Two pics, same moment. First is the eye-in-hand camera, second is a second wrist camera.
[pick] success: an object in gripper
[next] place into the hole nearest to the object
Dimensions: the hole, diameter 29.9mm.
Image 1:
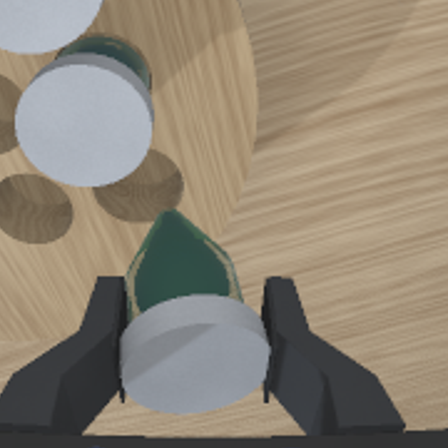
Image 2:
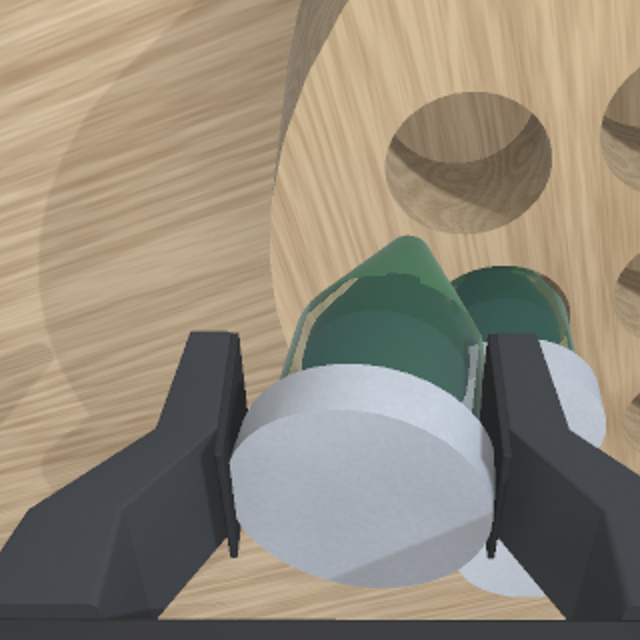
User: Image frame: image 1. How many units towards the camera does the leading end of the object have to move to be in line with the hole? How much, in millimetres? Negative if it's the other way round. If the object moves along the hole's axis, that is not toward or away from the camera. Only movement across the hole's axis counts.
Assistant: -4

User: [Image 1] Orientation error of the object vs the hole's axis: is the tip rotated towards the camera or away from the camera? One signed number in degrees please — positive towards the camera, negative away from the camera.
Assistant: 1

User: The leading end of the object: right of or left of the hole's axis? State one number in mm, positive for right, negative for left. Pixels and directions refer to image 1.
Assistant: 11

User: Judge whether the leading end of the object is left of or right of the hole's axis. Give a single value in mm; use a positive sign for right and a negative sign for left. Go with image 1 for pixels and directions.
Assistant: 11

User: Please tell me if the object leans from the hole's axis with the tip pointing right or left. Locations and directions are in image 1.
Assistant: Left

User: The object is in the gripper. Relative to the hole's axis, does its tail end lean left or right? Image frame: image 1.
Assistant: Right
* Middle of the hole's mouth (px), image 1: x=137, y=186
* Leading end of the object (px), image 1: x=169, y=217
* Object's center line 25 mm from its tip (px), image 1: x=180, y=278
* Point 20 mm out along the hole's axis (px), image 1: x=131, y=224
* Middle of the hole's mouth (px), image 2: x=468, y=167
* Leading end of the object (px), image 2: x=409, y=253
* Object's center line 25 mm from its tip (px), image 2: x=389, y=351
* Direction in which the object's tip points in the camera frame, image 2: [0.15, -0.67, 0.73]
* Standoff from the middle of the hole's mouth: 21 mm
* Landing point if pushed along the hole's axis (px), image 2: x=405, y=181
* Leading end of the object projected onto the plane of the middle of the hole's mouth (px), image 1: x=171, y=178

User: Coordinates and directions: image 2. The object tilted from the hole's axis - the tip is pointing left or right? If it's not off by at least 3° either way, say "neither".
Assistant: Right

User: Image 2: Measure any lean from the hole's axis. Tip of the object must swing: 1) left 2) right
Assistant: 1
